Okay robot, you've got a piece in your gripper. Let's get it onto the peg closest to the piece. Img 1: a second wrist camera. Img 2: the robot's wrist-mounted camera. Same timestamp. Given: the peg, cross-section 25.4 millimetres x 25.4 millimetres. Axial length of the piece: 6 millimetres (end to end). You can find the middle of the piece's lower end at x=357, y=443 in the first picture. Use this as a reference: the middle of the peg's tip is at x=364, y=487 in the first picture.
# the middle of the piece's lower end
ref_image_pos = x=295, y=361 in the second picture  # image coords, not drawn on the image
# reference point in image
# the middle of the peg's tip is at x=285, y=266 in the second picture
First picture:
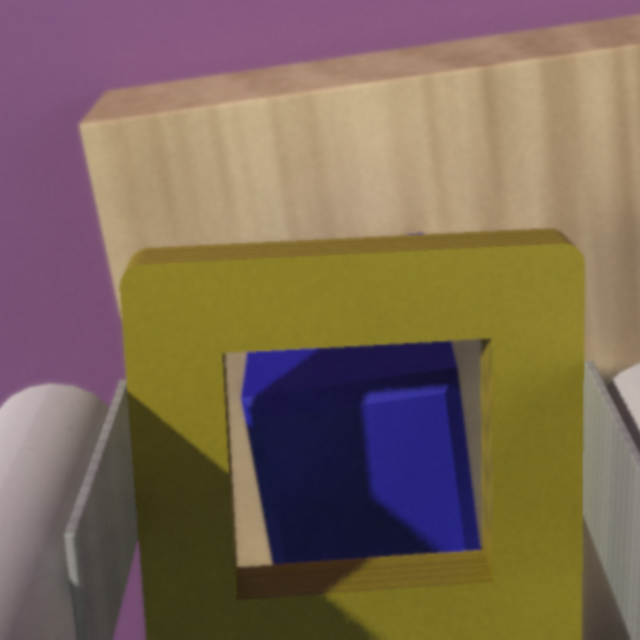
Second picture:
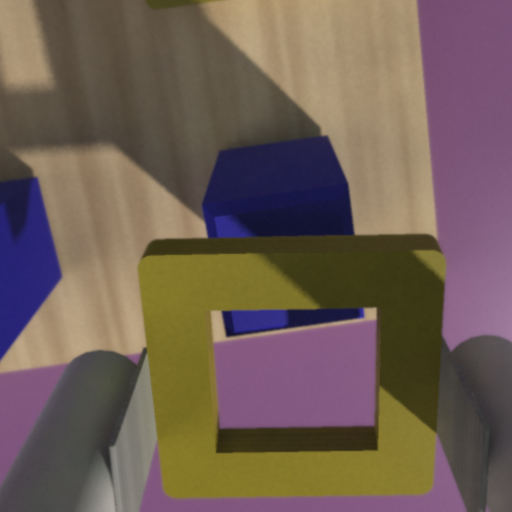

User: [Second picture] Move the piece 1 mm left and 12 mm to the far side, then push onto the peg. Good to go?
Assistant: Not yet. That move goes the wrong way. Swing the piece's tail end 3° right and 5° to the near side, pivoting on its leading end. Twist it 6° counterclockwise, as seen from its tail end. Move the piece 1 mm left and 12 mm to the near side. Then push it straight on.
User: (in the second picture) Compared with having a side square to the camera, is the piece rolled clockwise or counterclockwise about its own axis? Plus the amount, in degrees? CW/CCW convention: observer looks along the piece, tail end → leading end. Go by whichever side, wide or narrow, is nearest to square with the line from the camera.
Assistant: 2° counterclockwise
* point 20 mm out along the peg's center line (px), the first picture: x=372, y=596
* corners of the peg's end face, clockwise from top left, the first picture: x=259, y=419, x=444, y=392, x=465, y=552, x=288, y=577
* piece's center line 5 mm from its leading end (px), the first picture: x=361, y=465
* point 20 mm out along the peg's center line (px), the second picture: x=288, y=314
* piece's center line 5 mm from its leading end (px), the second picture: x=294, y=378
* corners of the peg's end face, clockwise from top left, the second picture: x=214, y=217, x=339, y=199, x=353, y=314, x=234, y=331
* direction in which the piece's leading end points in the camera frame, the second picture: [0.00, -0.37, 0.93]
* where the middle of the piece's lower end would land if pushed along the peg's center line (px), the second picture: x=293, y=330
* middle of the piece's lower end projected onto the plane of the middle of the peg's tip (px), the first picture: x=354, y=393
